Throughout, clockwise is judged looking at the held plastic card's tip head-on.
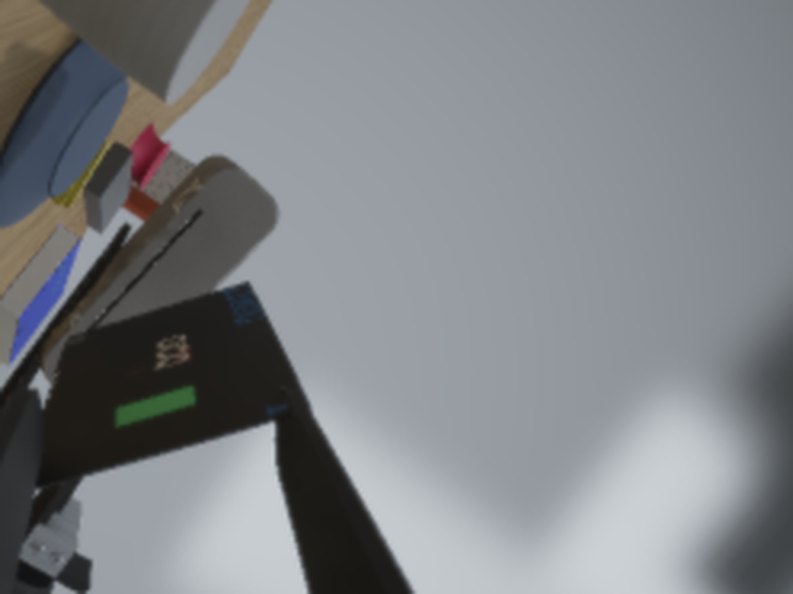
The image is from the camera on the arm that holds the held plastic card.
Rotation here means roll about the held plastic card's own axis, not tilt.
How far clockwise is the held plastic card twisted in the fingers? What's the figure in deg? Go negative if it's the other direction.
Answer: 18.4
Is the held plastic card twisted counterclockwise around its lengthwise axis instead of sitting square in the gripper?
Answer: No
